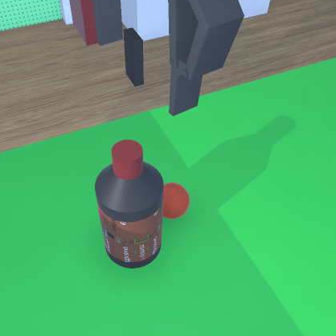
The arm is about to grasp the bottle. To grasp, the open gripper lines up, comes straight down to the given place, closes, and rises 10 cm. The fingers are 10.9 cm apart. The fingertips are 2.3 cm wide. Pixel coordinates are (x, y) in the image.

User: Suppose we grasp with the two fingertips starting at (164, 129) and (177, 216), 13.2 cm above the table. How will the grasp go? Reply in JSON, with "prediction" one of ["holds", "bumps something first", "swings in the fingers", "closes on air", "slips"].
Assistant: {"prediction": "closes on air"}
